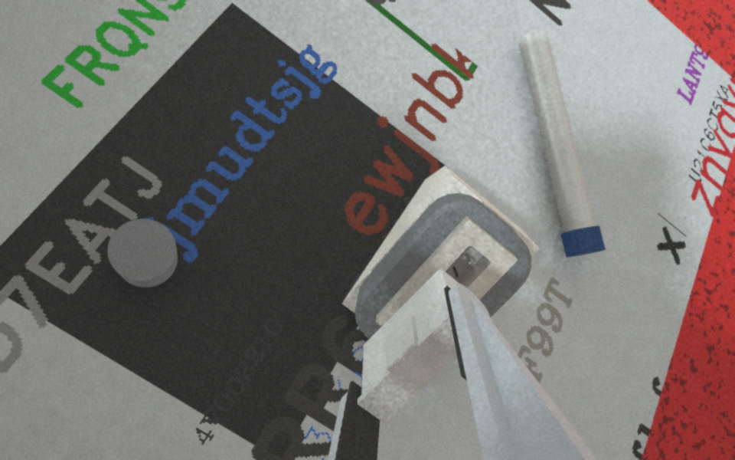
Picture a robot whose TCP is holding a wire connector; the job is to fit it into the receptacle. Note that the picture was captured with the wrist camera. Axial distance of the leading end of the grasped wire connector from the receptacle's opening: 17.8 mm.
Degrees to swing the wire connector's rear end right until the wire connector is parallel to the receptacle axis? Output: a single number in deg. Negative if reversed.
-1
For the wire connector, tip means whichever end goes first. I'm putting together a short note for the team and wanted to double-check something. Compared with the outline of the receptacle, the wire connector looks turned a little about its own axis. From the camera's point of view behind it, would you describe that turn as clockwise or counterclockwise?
Clockwise
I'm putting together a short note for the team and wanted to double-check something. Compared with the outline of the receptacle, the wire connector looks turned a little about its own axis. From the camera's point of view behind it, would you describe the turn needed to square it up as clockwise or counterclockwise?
Counterclockwise
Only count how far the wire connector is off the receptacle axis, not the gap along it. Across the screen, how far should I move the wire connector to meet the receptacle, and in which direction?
11 mm to the right
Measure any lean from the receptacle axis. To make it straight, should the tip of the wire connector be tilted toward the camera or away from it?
The tip should be tilted 4° away from the camera.
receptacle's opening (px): [445, 291]
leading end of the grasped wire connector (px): [411, 316]
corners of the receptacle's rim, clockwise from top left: [470, 244], [492, 262], [421, 336], [400, 320]
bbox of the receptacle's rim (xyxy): [400, 244, 492, 336]
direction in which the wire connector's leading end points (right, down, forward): [0.02, -0.35, 0.94]
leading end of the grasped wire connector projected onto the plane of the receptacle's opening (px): [409, 291]
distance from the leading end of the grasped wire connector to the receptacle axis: 11 mm
